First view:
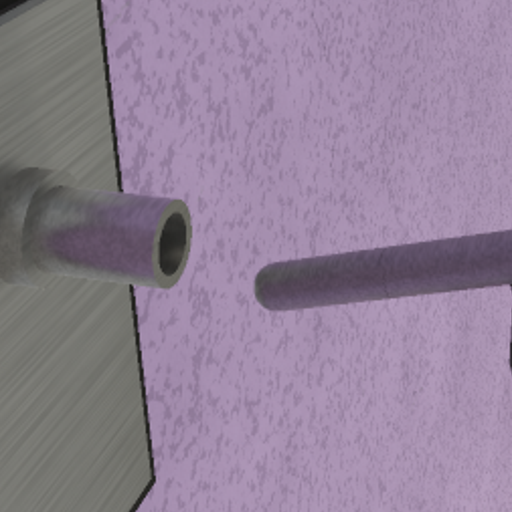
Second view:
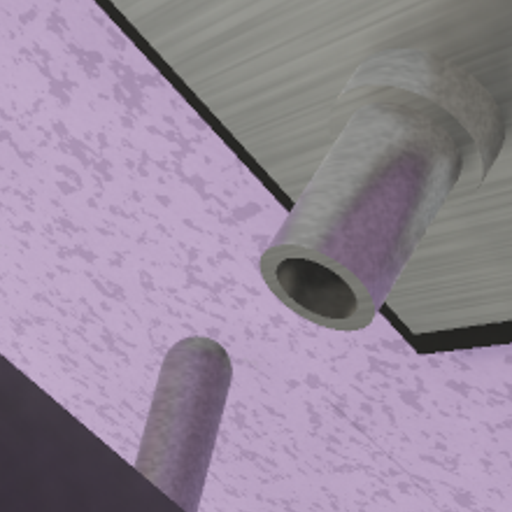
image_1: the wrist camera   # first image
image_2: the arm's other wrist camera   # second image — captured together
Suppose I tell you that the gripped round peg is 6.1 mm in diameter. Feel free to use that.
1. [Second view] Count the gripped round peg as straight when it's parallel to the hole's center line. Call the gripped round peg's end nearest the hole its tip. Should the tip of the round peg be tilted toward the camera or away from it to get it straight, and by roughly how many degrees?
Away from the camera, 5°

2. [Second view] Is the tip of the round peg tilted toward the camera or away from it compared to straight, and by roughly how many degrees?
Toward the camera, 5°

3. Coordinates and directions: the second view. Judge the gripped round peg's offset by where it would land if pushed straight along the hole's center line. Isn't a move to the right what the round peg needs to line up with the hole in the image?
Yes

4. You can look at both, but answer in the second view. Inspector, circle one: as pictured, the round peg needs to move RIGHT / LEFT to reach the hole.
Right

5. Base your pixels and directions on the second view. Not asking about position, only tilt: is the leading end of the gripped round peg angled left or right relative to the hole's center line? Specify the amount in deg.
left, 17°

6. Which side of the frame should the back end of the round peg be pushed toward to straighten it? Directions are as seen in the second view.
Left

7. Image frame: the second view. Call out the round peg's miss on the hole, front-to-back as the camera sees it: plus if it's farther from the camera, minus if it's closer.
-1.5 mm

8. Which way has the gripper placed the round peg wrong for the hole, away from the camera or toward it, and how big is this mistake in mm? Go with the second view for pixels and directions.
Toward the camera, 1.5 mm.
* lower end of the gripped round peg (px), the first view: x=257, y=289
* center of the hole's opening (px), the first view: x=172, y=243
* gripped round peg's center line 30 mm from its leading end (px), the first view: x=478, y=261
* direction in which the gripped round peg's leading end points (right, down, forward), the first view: [-0.88, 0.21, 0.43]
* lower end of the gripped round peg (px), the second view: x=205, y=339
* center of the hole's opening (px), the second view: x=316, y=289
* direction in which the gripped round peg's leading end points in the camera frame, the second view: [0.26, -0.95, 0.19]
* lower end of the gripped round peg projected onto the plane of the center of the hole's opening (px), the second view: x=265, y=246
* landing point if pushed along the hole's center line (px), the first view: x=181, y=279

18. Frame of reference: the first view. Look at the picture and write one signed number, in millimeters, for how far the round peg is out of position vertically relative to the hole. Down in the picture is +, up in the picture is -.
+4.2 mm

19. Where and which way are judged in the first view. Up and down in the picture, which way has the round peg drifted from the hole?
Down
